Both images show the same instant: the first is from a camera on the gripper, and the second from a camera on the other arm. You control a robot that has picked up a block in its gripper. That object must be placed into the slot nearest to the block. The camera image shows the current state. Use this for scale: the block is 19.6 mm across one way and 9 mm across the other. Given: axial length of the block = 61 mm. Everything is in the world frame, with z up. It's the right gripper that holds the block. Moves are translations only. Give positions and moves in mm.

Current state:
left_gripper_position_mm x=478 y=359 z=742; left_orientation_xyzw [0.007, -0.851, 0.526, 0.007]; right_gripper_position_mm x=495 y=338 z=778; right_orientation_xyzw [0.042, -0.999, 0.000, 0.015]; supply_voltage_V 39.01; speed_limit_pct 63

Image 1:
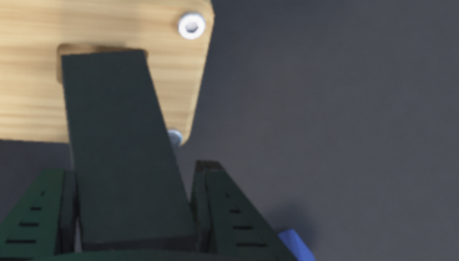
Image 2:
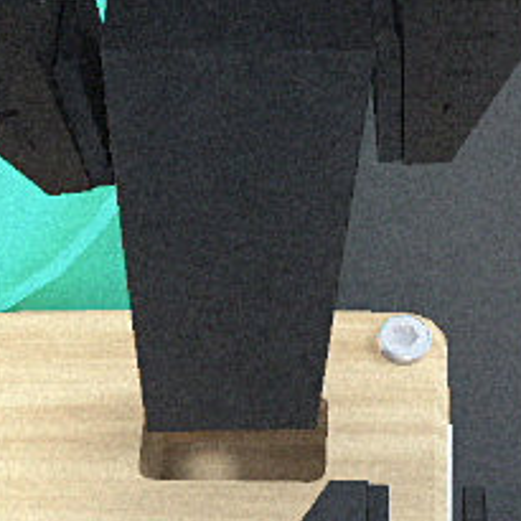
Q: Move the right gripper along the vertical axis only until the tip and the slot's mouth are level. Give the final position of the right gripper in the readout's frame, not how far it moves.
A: x=495 y=338 z=773
